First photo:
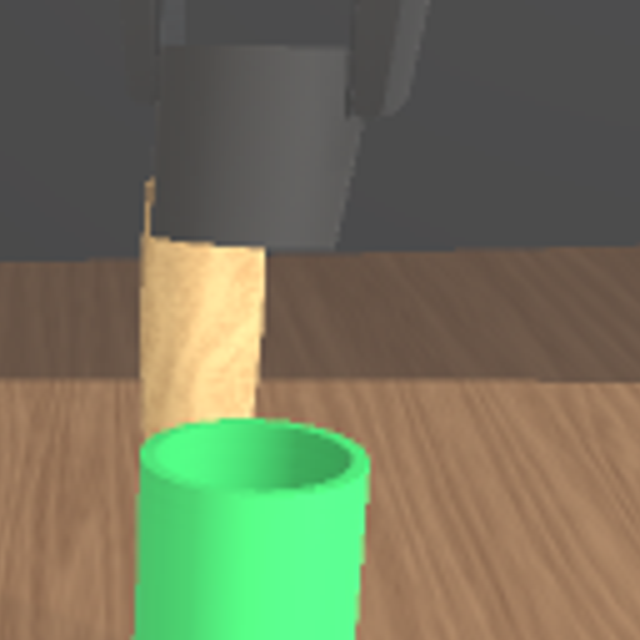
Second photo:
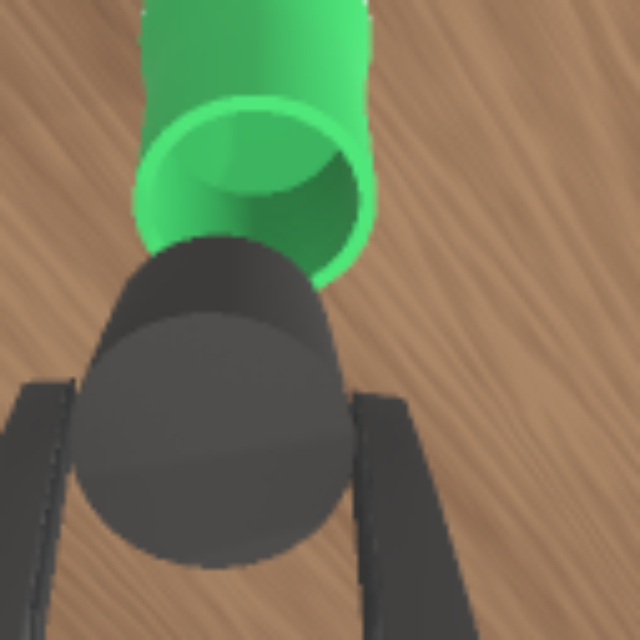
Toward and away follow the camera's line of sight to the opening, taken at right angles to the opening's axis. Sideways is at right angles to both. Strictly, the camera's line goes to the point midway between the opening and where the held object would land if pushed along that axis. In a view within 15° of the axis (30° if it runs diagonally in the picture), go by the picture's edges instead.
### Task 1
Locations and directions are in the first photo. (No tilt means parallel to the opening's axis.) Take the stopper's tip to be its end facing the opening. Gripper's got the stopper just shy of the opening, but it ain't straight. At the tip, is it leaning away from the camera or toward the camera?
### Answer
Toward
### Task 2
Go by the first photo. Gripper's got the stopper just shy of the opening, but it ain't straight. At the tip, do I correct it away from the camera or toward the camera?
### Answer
Away
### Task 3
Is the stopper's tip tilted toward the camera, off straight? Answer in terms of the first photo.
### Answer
Yes.
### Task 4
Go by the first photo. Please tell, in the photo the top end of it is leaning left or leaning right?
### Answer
right
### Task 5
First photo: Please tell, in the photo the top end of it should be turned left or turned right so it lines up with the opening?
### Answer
left
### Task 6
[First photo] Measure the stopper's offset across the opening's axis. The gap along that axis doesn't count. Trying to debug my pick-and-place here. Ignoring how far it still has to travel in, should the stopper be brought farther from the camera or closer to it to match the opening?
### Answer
Closer
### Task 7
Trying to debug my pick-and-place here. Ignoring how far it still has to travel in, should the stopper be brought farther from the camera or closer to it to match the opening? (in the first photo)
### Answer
Closer
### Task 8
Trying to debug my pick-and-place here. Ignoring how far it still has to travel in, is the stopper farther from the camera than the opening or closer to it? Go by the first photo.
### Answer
Farther
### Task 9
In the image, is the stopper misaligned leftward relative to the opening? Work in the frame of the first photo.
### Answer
Yes
